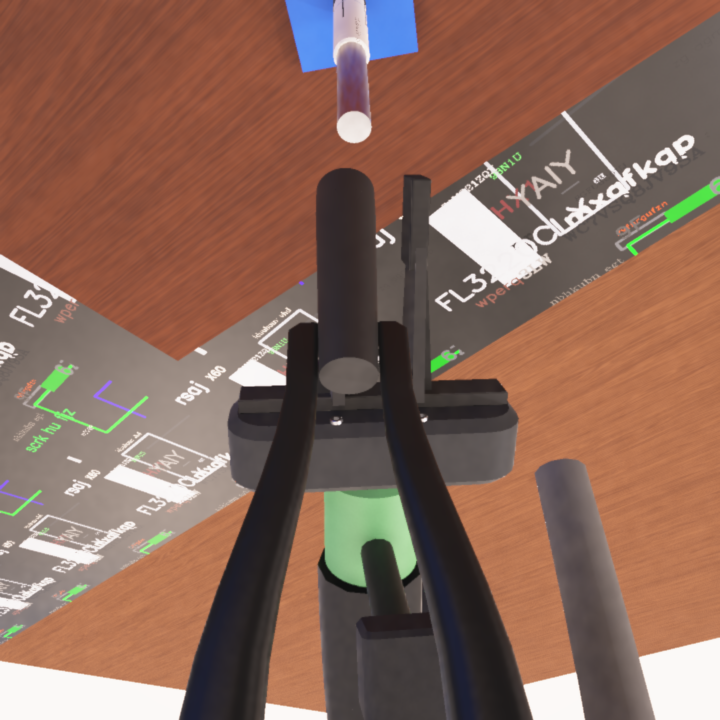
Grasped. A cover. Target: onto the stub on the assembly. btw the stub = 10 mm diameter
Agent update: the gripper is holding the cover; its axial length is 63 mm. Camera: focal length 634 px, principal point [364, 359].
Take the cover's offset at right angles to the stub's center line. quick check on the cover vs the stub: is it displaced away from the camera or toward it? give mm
away from the camera, 2.4 mm
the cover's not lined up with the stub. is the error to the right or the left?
to the left
